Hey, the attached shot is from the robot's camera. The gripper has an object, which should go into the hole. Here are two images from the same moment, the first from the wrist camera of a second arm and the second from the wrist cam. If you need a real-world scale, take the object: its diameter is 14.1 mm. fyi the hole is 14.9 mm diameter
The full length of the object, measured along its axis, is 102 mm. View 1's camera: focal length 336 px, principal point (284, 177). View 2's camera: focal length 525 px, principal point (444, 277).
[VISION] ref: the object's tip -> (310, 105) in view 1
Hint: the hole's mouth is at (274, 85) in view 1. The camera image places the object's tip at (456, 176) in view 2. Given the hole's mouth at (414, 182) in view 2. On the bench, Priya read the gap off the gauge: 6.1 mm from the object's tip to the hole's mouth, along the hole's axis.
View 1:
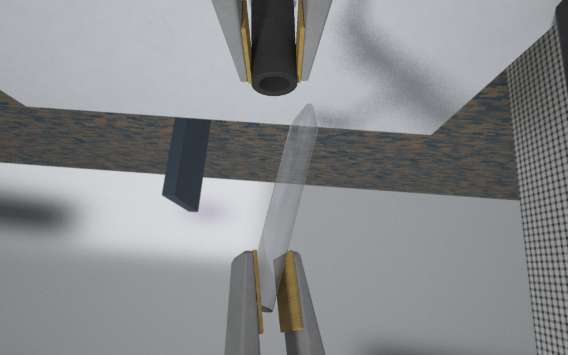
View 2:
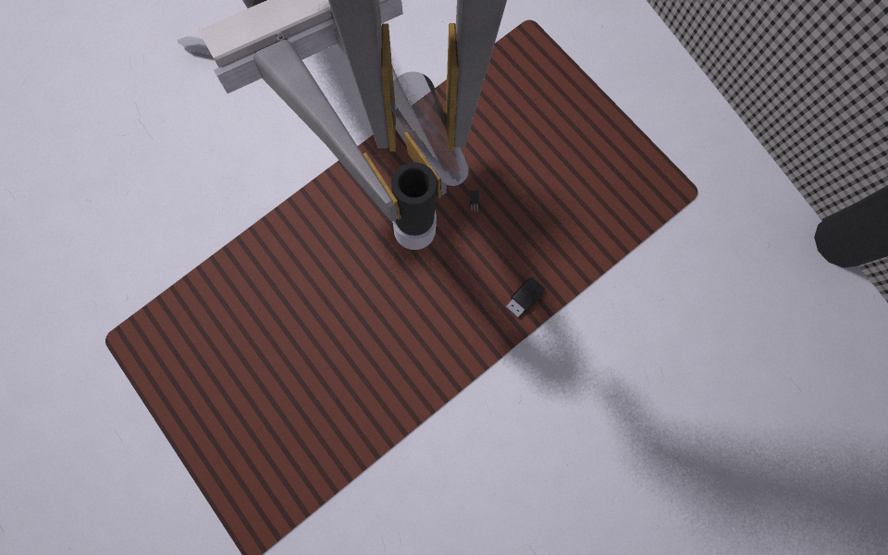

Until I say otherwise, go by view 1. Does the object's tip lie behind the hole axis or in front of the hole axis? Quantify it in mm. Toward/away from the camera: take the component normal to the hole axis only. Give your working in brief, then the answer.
View 1: tip at (310, 105), hole at (274, 85)
View 2: tip at (456, 176), hole at (414, 182)
Let g be the gap along the axis, d the offset away from view 1's camera, and s the offset to the right in view 1
s ≈ 17.5 mm
In view 1 it looks 10.1 mm out along the axis: 0.87 g + 0.5 d - 0.03 s = 10.1
In view 2 it looks 2.8 mm out along the axis: 0.41 g - 0.77 d + 0.49 s = 2.8
Solving: g = 6.1 mm, d = 10.7 mm
Answer: Behind, 10.7 mm

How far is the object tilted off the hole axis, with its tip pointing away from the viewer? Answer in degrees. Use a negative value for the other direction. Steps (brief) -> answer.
If it were straight, the object would be seen about 63° from end-on
It's seen about 67° from end-on
Its rear end leans 67 - 63 = 4° away from the viewer, so its tip points toward the viewer
Answer: -4

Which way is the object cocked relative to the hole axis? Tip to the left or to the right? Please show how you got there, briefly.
Tip at (310, 105)
50 mm back along its center line: (286, 198)
If it were straight, that would be at (315, 200)
The difference has a component of 28.9 px to the left
At about 2.07 px/mm, that's 28.9 / 2.07 = 14.0 mm
Its rear end leans asin(14.0 / 50) = 16° that way, so its tip points to the right
Answer: Right
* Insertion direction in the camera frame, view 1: [-0.03, -0.97, 0.25]
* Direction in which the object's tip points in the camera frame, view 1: [0.25, -0.95, 0.18]
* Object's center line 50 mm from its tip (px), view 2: (440, 147)
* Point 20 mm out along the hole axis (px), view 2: (413, 164)
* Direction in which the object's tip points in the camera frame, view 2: [0.15, 0.04, 0.99]
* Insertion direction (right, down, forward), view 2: [-0.05, 0.24, 0.97]
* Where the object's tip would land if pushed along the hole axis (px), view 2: (455, 182)
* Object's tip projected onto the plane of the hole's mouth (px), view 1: (309, 94)
